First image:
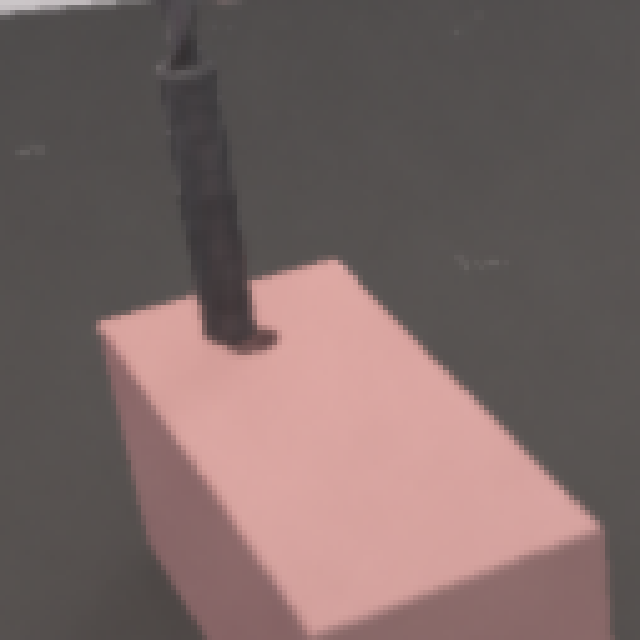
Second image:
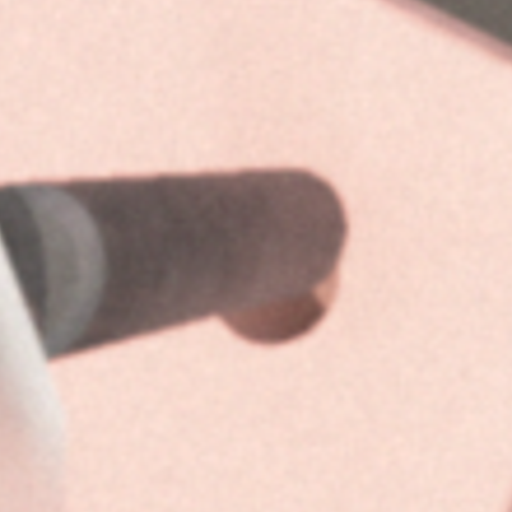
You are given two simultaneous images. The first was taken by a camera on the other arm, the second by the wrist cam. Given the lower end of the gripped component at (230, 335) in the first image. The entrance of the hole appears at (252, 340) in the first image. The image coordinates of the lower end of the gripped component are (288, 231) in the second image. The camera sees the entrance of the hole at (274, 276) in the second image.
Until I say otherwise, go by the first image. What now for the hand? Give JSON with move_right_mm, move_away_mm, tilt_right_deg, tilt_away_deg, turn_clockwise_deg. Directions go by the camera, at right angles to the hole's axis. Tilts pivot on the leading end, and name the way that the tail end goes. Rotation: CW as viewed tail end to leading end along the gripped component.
{"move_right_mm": 2.1, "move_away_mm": 0.6, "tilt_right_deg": -1, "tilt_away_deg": 0, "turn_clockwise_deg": 0}
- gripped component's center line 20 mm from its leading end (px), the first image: (202, 163)
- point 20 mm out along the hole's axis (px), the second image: (118, 302)
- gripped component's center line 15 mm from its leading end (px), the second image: (176, 249)
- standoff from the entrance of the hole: 0.1 cm
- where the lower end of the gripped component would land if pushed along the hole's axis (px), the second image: (296, 230)
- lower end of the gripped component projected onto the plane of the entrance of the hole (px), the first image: (232, 346)
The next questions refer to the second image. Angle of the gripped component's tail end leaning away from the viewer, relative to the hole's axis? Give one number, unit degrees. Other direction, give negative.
1
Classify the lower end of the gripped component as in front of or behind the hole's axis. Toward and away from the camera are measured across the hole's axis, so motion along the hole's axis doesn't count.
in front
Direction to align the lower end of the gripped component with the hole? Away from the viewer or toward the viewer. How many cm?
0.1 cm away
